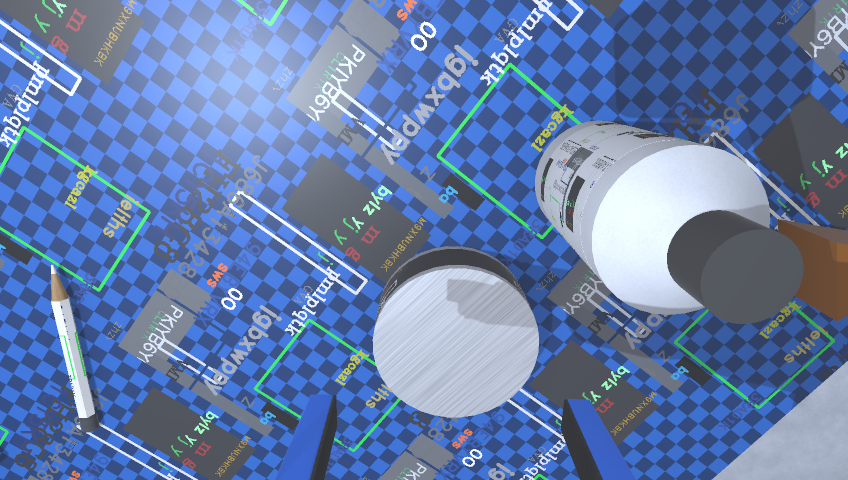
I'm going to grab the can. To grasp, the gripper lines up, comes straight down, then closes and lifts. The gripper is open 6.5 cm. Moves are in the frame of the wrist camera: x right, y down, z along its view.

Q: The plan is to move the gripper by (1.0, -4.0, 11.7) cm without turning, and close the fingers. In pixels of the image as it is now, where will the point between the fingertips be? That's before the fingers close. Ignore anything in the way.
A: (458, 259)

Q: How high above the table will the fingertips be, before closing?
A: 2.2 cm

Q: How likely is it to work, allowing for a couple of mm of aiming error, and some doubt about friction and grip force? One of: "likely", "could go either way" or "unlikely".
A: unlikely

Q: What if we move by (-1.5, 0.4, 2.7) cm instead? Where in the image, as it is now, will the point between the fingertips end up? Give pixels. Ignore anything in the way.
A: (402, 398)
